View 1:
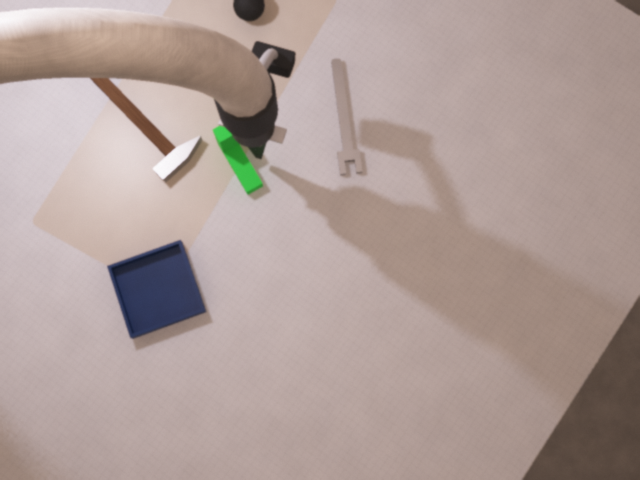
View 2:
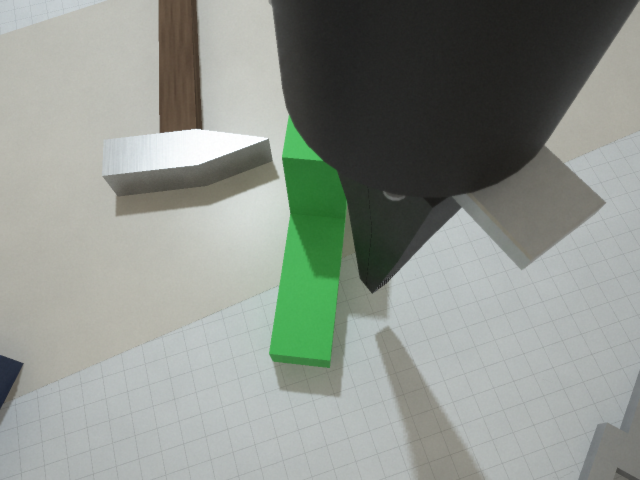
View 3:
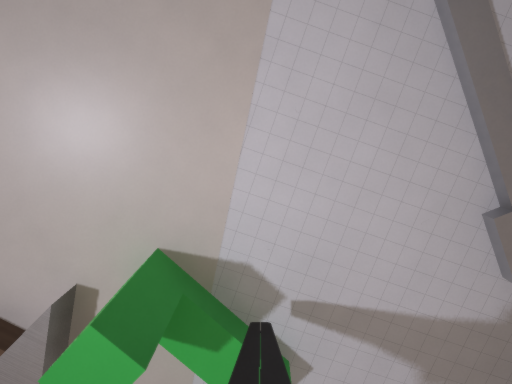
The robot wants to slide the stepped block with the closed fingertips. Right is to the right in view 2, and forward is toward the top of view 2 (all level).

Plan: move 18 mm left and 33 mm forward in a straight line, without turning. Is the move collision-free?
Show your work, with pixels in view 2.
Path of the gripper's tip: (372, 282) to (331, 214)
Height above the table: 26 mm to 26 mm
After 28 mm, a finger hits the stepped block at (340, 161).
Answer: No.
